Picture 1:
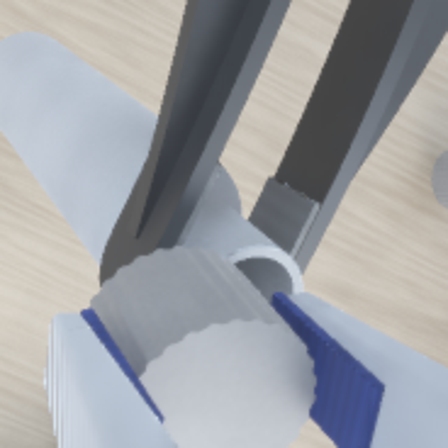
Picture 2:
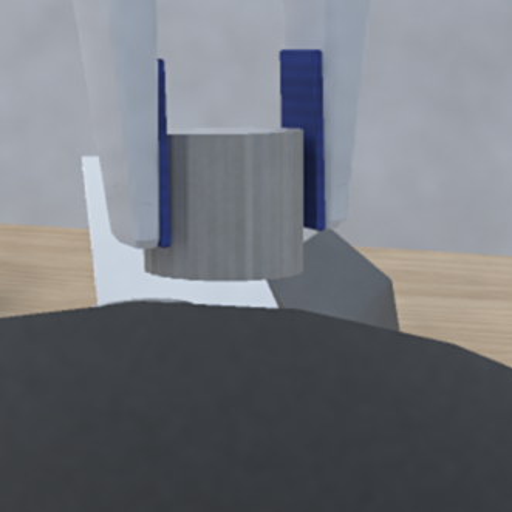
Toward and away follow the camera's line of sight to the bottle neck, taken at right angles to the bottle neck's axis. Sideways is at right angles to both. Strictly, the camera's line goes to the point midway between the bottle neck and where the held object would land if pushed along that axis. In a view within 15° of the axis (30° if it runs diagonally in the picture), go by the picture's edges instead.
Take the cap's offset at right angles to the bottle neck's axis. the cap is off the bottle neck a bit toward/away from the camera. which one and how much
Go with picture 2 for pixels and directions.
away, 4.9 mm

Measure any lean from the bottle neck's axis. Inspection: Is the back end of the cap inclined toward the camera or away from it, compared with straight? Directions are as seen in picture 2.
The back end is inclined 2.3° away from the camera.

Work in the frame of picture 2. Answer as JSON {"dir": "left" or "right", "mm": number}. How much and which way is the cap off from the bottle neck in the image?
{"dir": "right", "mm": 10.0}
